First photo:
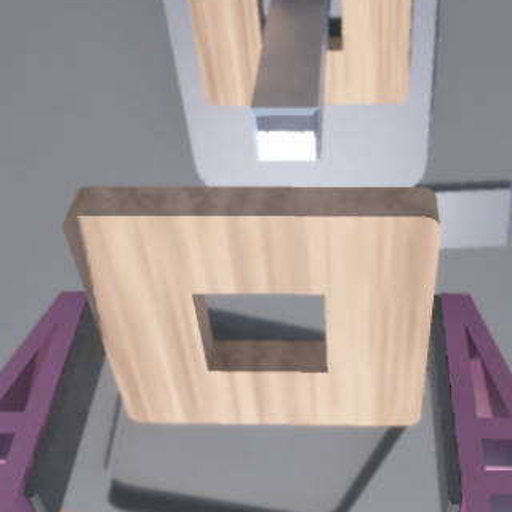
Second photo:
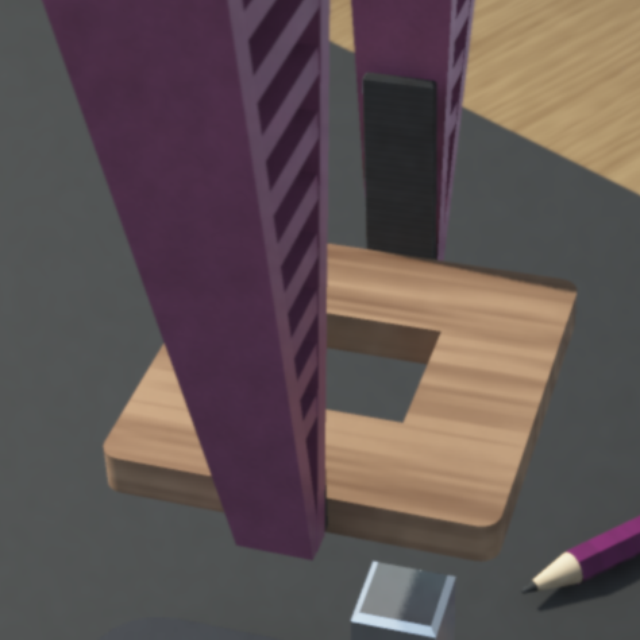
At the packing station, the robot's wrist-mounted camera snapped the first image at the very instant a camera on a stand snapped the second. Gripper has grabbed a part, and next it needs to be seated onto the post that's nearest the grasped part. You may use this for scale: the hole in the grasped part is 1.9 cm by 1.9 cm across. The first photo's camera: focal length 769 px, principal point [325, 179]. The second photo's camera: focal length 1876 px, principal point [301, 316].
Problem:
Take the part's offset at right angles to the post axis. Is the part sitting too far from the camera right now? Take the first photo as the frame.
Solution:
Yes

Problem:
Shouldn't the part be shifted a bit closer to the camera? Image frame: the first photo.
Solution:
Yes

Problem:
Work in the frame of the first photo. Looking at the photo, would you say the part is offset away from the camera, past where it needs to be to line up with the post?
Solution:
Yes
